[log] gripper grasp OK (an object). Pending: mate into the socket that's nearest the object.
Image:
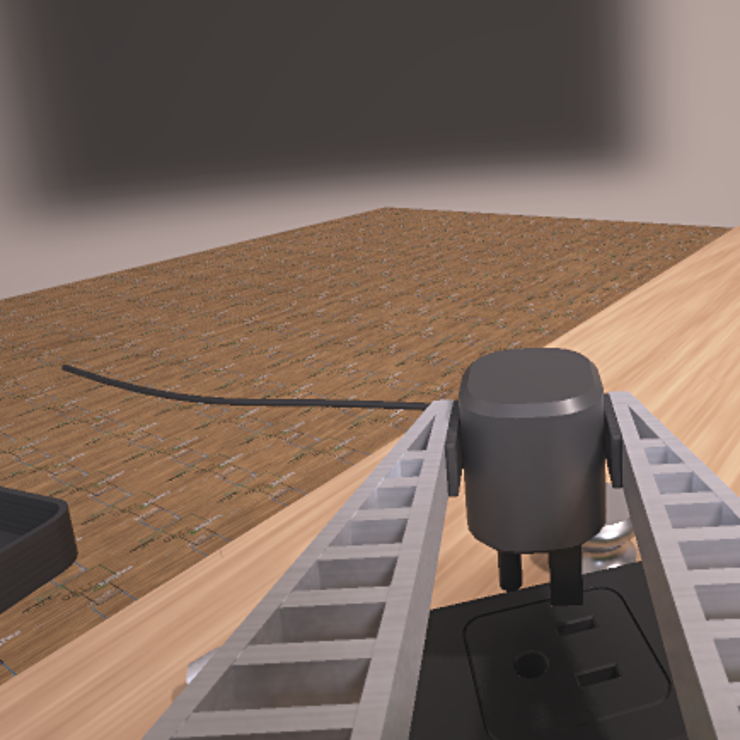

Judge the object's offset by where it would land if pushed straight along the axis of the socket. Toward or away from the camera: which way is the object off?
Away from the camera
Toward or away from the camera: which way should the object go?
Toward the camera
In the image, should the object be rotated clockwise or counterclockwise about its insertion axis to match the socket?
counterclockwise
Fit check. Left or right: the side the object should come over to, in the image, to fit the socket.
Right
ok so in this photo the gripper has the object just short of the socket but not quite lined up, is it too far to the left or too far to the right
too far to the left
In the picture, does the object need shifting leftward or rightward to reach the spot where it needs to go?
It needs shifting rightward.
